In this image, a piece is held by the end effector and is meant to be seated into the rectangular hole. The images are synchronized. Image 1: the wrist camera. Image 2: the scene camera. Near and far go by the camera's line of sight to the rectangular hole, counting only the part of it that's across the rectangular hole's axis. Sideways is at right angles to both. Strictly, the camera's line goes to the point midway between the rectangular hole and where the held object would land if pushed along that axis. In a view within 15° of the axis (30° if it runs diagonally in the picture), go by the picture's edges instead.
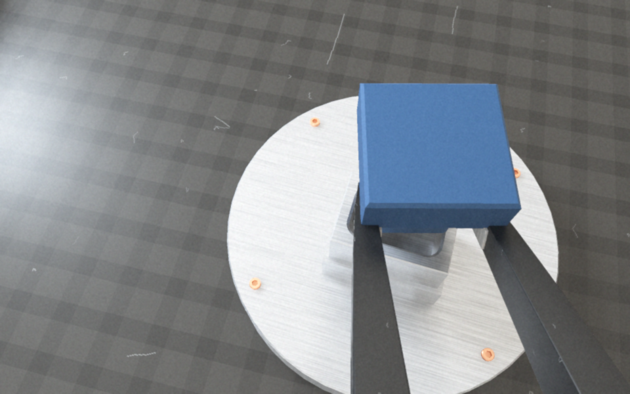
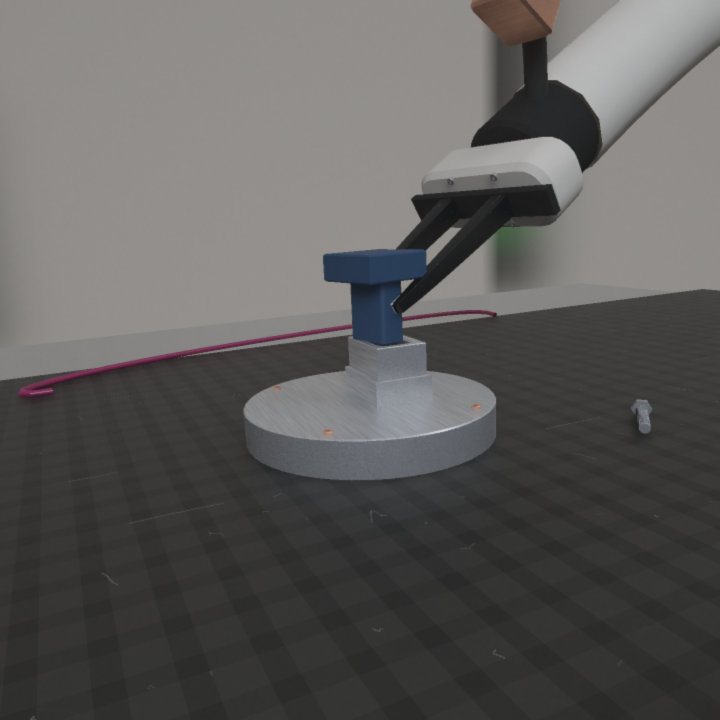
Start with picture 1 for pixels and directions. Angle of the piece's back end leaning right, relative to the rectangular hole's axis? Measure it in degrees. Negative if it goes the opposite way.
0.0
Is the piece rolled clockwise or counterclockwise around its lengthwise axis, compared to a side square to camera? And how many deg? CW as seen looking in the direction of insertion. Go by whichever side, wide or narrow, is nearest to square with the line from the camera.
23.8° counterclockwise
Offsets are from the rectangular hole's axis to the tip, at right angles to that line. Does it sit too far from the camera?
Yes.
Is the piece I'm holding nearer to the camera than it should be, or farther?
It's farther than it should be.
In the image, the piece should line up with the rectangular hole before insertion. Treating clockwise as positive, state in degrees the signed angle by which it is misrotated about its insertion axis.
-16.7°
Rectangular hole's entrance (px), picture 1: (397, 220)
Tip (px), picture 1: (406, 213)
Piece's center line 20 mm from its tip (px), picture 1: (417, 187)
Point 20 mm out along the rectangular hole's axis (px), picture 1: (407, 195)
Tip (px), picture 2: (377, 339)
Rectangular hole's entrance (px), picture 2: (385, 339)
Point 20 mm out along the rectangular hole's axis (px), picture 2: (384, 303)
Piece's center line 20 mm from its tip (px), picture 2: (376, 303)
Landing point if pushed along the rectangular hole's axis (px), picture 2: (377, 339)
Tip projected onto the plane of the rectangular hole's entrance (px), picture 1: (406, 213)
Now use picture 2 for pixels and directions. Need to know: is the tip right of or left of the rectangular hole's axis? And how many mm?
4.3 mm left
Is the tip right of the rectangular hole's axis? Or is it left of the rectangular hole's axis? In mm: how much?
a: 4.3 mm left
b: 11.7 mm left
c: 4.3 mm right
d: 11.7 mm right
a
